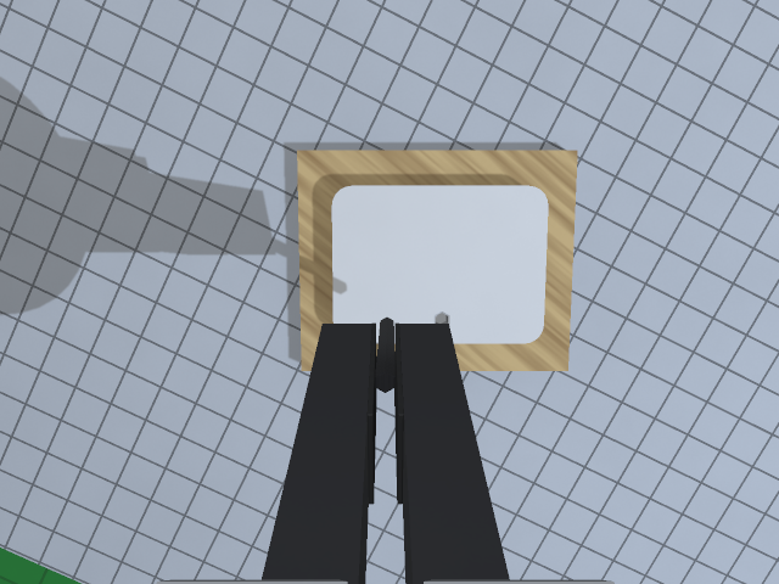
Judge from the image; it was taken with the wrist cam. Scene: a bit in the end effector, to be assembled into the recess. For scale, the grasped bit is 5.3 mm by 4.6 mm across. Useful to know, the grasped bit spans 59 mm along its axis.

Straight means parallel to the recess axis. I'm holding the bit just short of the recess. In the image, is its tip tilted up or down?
Up
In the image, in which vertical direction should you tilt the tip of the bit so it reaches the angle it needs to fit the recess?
Down
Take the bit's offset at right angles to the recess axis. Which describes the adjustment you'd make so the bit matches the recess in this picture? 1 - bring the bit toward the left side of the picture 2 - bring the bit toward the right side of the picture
2
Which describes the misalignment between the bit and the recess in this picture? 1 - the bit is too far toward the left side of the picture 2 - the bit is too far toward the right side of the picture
1
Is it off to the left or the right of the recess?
left
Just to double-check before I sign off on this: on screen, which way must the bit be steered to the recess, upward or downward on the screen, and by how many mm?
Downward, 3.4 mm
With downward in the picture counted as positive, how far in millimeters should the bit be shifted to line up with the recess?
+3.4 mm
